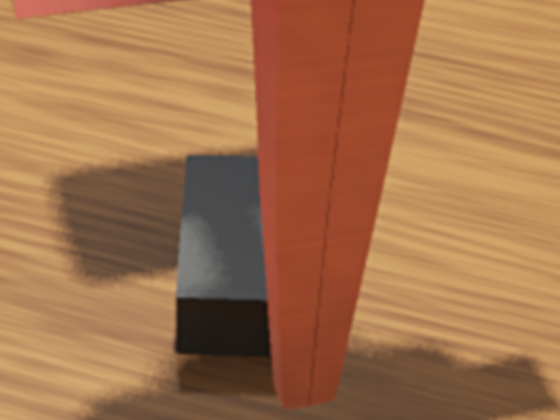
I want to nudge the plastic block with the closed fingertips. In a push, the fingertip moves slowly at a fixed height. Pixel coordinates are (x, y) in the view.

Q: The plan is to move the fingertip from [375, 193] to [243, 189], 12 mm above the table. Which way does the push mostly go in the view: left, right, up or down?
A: left

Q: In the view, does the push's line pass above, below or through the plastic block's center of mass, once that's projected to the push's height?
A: Above it

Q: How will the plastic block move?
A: It slides, and turns counterclockwise by about 25° (seen from above).
